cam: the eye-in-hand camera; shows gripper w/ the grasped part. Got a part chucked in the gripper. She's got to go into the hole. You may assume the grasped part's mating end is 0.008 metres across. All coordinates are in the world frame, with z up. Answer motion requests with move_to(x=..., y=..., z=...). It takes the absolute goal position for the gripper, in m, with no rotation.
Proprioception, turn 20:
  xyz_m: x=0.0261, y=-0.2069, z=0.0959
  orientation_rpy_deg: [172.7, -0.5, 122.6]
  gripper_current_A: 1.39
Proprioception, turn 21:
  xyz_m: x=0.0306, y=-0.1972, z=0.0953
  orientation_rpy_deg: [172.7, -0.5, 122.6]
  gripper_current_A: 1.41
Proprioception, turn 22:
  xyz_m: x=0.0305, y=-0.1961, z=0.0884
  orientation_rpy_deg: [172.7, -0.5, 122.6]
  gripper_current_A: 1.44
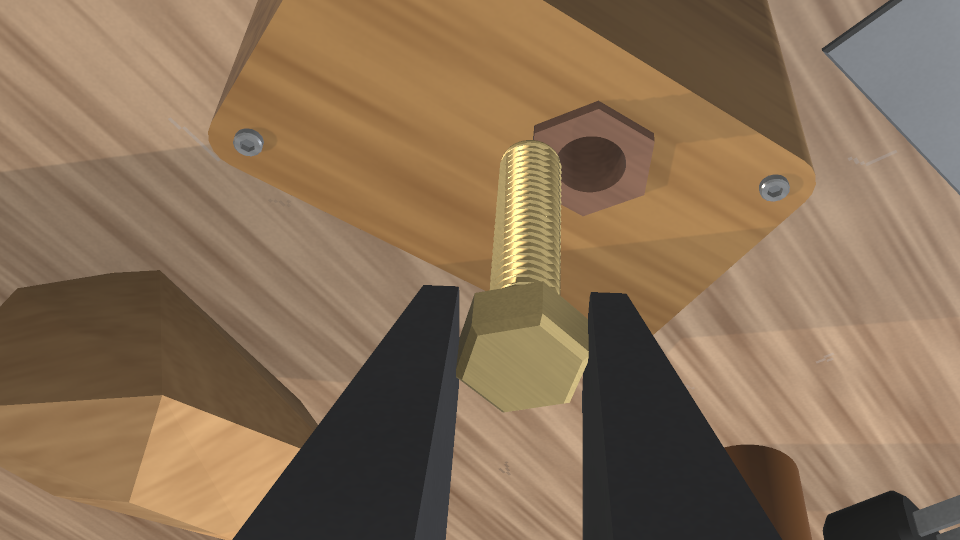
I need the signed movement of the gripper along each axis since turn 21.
x=-0.0001, y=0.0011, z=-0.0069
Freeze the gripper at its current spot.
move_to(x=0.0305, y=-0.1961, z=0.0884)
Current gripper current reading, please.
1.44 A
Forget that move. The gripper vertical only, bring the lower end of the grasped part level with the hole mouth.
move_to(x=0.0305, y=-0.1961, z=0.0834)
